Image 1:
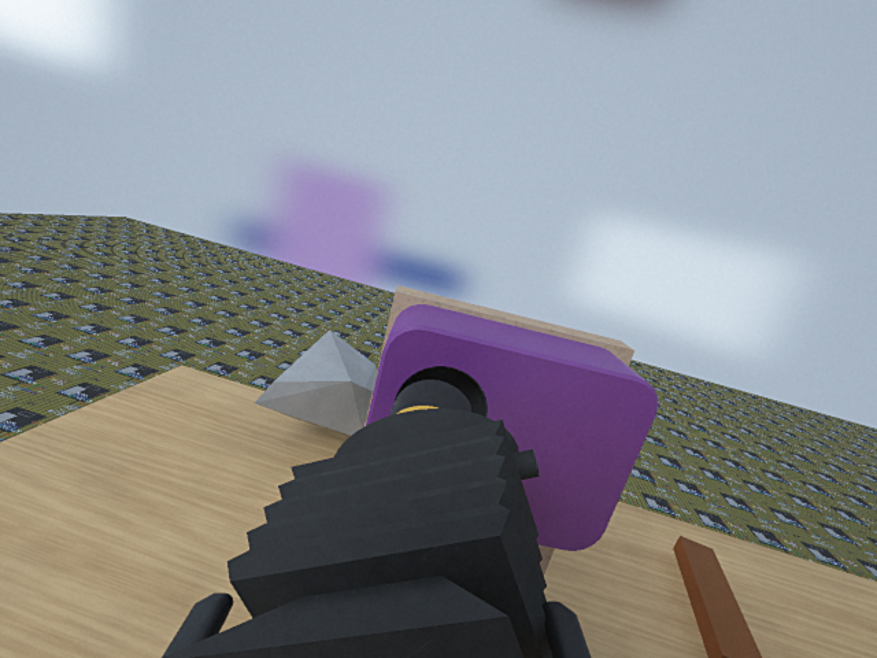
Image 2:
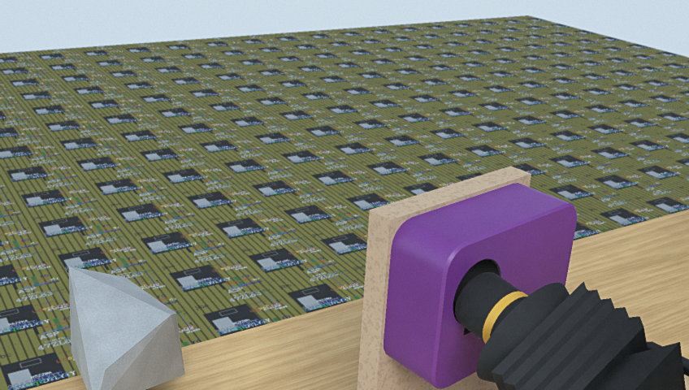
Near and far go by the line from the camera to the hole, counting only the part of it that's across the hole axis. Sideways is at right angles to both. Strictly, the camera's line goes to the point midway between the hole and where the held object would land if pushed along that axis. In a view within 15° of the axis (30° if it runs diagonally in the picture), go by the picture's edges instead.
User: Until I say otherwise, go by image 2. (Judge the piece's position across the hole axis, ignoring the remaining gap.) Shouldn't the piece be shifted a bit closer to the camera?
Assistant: No

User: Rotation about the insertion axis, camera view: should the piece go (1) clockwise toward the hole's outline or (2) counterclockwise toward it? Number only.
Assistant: 1

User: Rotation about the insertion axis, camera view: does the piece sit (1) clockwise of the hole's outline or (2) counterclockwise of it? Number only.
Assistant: 2

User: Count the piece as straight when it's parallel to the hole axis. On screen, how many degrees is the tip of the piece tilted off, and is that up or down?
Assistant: 7°, up

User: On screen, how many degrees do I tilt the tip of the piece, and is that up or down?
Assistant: 7°, down

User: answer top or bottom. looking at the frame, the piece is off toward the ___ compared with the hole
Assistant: bottom
